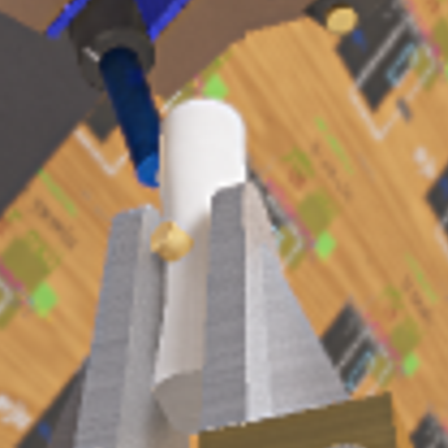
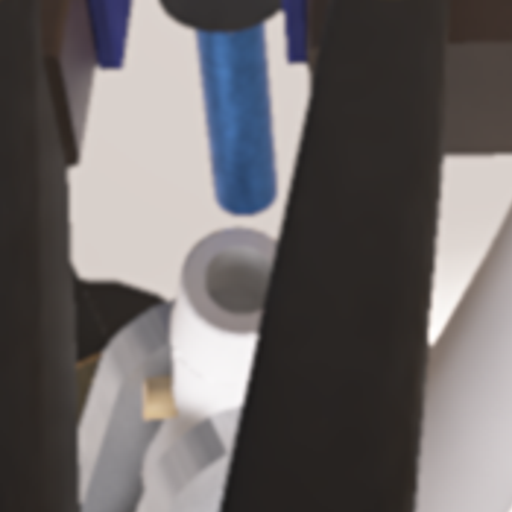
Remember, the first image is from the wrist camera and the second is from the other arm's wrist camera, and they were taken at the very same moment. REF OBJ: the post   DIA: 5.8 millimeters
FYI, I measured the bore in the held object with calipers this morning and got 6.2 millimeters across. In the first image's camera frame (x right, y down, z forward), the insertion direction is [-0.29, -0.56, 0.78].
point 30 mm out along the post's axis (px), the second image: (266, 393)
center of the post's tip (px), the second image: (246, 191)
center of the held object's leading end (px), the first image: (202, 130)
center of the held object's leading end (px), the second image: (241, 280)
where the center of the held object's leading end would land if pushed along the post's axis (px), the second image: (239, 269)
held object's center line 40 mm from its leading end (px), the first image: (199, 386)
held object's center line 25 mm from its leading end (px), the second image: (209, 402)
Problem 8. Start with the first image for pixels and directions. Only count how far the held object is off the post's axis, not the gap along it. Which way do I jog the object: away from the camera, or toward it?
away
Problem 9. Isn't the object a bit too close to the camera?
Yes
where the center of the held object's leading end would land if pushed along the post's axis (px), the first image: (199, 123)
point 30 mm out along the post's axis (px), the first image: (223, 344)
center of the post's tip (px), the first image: (158, 170)
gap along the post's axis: 1.4 mm
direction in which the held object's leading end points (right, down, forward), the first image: [-0.02, -0.59, 0.81]
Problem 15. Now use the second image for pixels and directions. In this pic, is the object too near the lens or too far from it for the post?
Too near
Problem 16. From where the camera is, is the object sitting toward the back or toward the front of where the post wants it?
front
